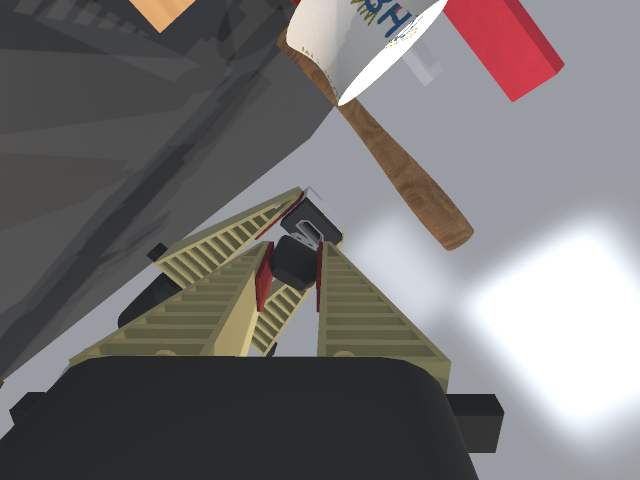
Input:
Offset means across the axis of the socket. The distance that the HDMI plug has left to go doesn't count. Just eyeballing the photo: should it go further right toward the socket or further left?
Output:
It should go further right.
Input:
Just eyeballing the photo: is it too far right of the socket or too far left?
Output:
It's too far left.
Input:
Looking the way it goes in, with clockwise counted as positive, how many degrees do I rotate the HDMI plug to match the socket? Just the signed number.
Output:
+16.2
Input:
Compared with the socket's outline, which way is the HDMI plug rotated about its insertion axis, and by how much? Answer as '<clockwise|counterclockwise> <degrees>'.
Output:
counterclockwise 16.2
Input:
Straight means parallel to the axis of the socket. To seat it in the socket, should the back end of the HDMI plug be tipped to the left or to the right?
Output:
right
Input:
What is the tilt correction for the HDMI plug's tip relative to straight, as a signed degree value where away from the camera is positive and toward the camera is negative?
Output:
+6.4°
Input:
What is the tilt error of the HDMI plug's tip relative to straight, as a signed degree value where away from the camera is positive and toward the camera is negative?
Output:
-6.4°
